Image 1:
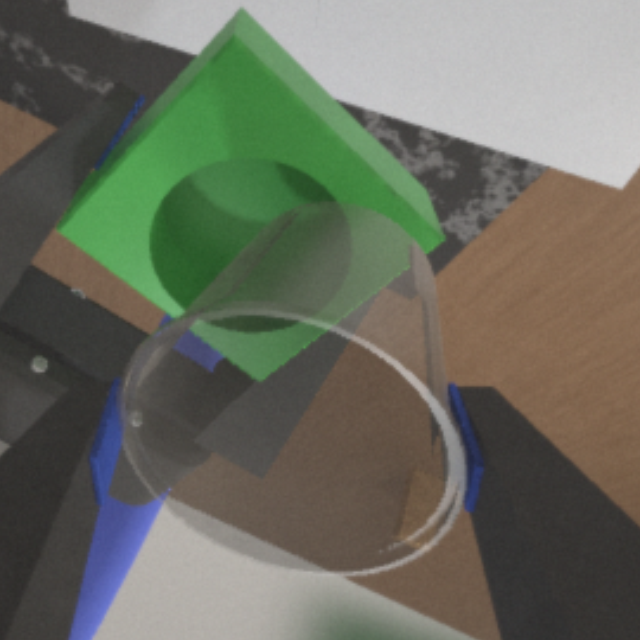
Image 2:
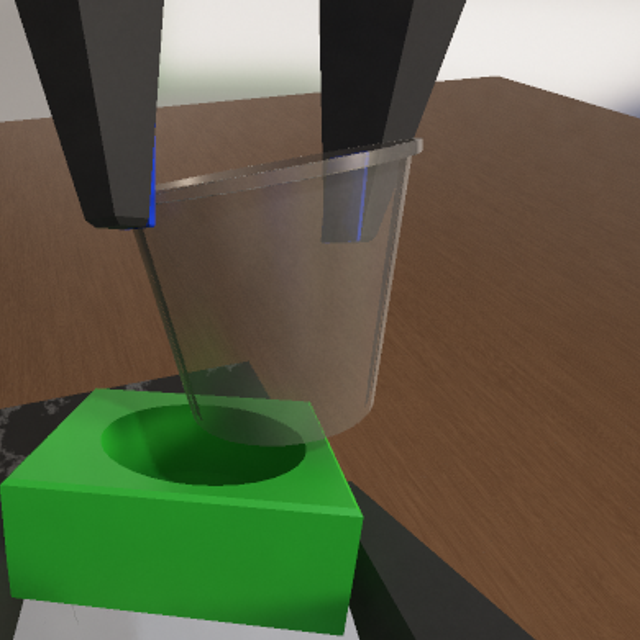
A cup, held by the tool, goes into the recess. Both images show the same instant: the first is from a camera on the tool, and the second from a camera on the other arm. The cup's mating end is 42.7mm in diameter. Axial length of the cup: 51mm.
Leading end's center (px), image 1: x=337, y=288
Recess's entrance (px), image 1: x=250, y=251
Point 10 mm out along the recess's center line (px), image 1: x=248, y=275
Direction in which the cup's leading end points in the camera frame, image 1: [0.27, -0.50, 0.82]
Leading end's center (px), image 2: x=278, y=397
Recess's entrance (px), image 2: x=202, y=437
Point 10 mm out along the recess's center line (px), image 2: x=204, y=395
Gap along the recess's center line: 7.4 mm
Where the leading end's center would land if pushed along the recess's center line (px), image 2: x=275, y=426
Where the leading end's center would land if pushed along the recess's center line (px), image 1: x=335, y=270
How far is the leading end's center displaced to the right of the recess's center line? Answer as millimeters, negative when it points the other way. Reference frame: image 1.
19.5
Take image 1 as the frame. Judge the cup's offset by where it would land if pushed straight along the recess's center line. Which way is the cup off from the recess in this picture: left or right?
right
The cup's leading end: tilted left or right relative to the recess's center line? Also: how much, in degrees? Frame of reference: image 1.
Right, 14°
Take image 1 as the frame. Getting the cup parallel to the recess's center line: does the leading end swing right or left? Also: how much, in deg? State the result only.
Left, 14°
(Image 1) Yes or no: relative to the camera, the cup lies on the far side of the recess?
Yes
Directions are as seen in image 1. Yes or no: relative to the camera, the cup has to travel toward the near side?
Yes
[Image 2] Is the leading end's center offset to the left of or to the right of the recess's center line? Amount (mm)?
Right, 17.1 mm
